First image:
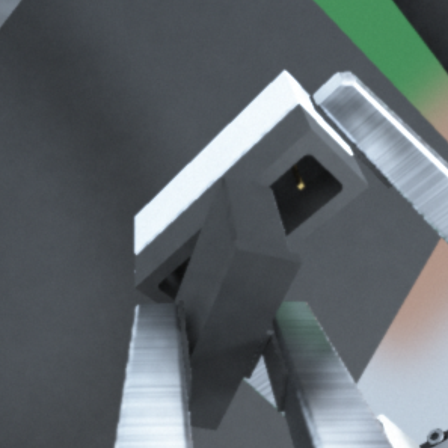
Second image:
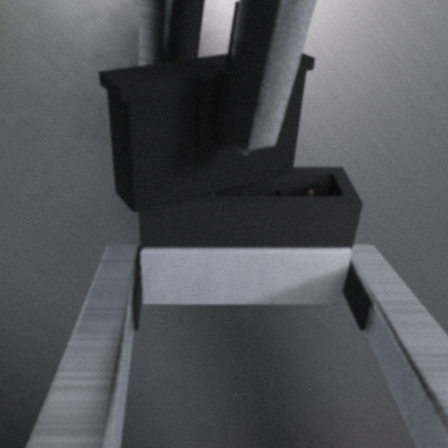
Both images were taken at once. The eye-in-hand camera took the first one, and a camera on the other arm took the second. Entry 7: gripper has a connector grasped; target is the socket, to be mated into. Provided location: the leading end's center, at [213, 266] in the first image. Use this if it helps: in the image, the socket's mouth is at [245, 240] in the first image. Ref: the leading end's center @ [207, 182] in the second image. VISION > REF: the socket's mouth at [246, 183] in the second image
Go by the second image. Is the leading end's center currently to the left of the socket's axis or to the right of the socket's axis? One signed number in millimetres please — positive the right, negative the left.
-7
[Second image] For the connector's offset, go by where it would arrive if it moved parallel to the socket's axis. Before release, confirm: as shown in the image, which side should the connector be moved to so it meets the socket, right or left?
Right
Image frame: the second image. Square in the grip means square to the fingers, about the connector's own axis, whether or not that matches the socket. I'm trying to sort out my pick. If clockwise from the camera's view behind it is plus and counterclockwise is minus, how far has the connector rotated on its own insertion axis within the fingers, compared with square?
15°
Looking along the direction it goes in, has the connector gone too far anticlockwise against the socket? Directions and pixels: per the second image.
Yes
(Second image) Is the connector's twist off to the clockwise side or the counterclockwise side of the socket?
counterclockwise
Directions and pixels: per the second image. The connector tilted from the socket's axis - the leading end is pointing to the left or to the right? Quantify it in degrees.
0 deg
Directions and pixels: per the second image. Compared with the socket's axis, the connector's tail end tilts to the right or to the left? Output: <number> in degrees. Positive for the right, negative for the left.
0
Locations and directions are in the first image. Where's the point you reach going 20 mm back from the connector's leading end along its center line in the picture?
[224, 346]
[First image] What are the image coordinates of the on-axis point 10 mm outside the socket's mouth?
[253, 276]
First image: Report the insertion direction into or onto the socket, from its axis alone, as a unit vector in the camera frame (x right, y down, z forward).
[-0.01, -0.67, 0.74]
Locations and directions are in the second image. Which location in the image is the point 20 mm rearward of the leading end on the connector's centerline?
[210, 69]
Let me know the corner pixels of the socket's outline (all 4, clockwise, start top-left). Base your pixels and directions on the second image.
[155, 172], [332, 172], [344, 196], [153, 196]
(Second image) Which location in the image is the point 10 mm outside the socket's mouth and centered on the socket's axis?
[250, 131]
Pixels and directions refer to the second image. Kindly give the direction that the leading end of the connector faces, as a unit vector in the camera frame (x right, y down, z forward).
[0.00, 0.81, 0.59]
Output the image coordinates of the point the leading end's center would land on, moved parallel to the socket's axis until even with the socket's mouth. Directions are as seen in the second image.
[207, 183]
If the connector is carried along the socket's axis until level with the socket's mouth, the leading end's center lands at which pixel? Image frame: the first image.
[213, 265]
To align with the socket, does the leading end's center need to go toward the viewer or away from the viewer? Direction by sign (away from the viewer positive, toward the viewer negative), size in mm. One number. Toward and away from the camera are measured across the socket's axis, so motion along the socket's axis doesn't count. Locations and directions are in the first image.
-4
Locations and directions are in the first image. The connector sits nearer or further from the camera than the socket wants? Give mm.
Further, 4 mm.
